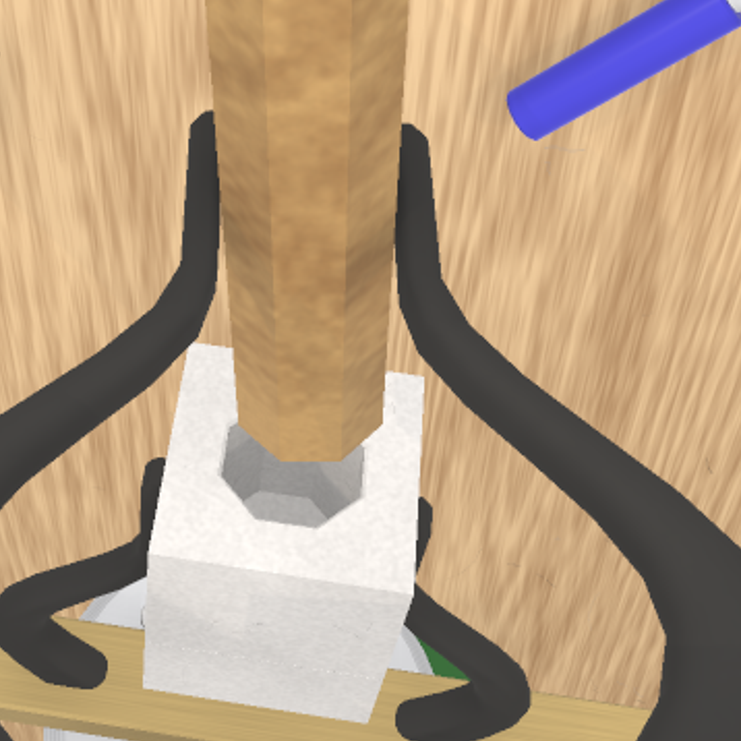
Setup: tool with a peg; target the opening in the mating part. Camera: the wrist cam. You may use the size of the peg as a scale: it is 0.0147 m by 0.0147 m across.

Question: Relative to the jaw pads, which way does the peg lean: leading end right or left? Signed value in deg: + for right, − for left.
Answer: +6.4
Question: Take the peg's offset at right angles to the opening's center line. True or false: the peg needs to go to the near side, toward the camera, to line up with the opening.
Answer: False
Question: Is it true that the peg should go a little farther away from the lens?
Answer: Yes
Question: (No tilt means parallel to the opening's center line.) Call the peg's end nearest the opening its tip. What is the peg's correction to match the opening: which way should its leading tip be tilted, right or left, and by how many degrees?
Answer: Left, 6.4 degrees
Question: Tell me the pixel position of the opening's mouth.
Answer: (294, 459)
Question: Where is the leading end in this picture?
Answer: (309, 400)
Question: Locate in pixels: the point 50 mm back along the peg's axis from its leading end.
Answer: (306, 28)
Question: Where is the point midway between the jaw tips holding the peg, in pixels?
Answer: (307, 132)
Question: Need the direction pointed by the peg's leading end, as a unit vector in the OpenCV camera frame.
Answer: [0.05, 0.66, 0.75]
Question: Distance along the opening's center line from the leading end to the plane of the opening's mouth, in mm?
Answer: 19.2 mm
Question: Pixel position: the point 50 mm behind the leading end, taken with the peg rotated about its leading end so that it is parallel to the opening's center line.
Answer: (380, 30)
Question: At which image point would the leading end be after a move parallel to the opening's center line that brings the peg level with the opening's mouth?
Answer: (291, 494)
